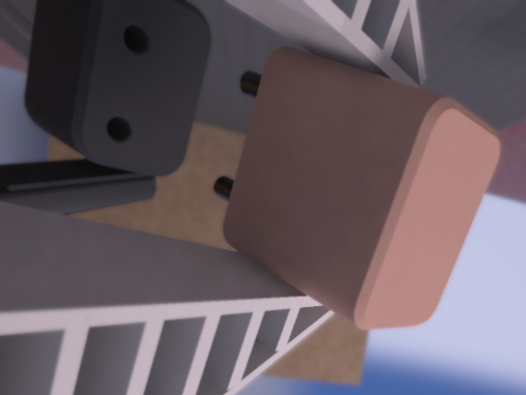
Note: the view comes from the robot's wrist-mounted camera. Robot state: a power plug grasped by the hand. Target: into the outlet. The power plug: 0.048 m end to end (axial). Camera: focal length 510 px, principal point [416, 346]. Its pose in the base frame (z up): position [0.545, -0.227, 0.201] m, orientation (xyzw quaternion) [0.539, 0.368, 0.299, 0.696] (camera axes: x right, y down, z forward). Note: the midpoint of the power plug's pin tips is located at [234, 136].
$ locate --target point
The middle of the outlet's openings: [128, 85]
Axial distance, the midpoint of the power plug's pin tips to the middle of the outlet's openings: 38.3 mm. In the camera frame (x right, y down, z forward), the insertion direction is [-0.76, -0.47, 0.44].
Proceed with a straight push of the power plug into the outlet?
Yes. It's lined up and straight, so slide it straight in.

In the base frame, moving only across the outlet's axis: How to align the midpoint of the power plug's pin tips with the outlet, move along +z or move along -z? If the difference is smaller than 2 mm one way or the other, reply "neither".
neither

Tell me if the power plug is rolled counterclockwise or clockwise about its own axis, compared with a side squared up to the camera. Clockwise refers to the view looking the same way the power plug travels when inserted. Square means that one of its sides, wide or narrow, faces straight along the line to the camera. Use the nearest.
Counterclockwise

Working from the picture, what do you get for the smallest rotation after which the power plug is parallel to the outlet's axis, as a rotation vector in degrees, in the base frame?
[0, 0, 0]

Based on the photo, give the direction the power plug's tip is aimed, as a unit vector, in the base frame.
[-0.05, -0.97, -0.25]

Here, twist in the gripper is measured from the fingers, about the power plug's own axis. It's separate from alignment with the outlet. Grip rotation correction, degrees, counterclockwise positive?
-2°

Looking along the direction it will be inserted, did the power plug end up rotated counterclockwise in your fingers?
Yes
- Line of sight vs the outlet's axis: 28 deg
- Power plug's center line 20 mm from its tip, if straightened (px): [306, 170]
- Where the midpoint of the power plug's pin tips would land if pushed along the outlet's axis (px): [128, 85]
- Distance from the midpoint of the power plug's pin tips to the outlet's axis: 0.0001 m
